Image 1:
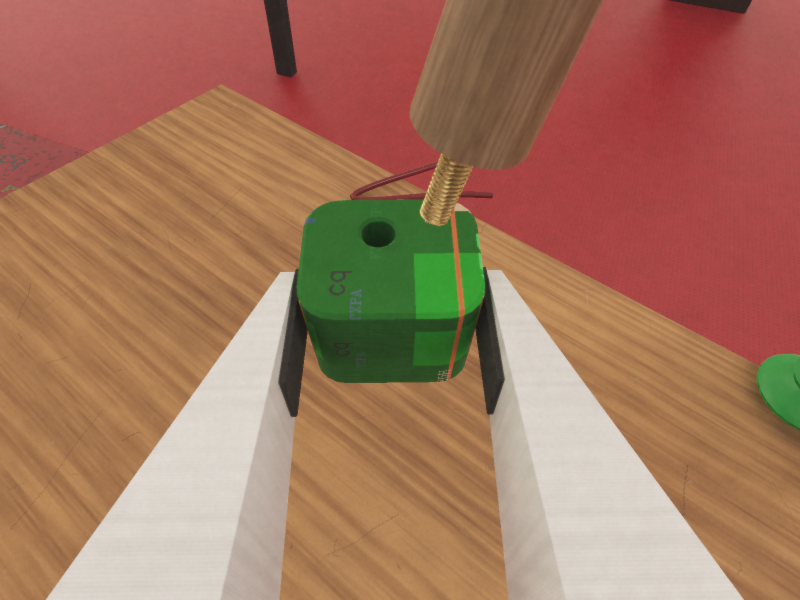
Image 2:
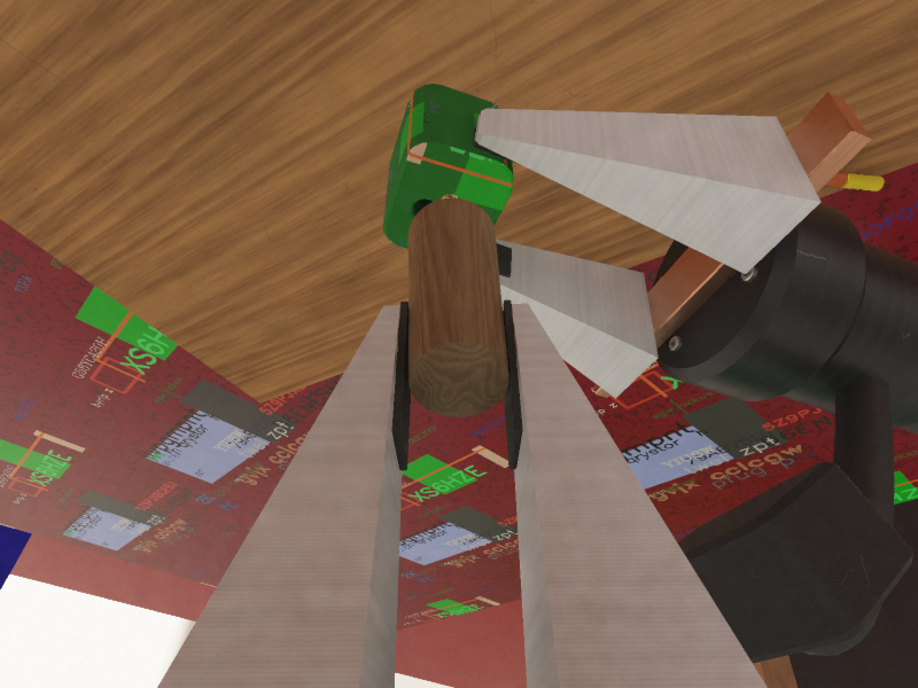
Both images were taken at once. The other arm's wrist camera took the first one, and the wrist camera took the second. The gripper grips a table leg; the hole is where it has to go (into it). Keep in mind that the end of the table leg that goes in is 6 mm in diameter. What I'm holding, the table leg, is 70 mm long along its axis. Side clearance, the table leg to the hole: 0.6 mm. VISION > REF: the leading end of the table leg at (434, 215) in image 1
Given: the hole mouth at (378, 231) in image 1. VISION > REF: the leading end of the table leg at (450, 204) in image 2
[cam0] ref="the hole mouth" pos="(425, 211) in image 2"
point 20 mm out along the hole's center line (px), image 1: (374, 156)
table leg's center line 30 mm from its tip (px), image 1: (496, 65)
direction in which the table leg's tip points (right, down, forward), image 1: [-0.24, 0.57, 0.78]
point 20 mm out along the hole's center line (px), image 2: (423, 260)
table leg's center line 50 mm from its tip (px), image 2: (455, 312)
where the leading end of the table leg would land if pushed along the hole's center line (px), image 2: (450, 183)
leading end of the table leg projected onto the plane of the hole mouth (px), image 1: (431, 244)
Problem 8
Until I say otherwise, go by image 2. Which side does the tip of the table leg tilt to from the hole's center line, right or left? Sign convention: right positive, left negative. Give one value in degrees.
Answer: -1
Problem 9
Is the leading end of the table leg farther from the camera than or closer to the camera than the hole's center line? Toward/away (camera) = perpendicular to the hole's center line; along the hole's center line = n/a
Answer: closer
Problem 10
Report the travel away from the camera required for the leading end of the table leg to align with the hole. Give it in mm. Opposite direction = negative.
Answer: 9.4
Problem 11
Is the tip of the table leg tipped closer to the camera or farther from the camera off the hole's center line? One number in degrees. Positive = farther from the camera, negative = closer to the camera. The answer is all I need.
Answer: 14
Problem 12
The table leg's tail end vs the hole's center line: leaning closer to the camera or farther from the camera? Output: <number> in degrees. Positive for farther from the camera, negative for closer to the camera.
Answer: -14
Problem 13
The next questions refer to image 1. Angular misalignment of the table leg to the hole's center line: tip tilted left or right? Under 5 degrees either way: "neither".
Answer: left
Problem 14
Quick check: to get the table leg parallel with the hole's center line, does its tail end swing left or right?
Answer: left
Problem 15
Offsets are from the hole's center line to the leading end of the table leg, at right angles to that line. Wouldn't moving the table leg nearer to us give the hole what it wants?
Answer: No
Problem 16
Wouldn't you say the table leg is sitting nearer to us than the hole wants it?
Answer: Yes
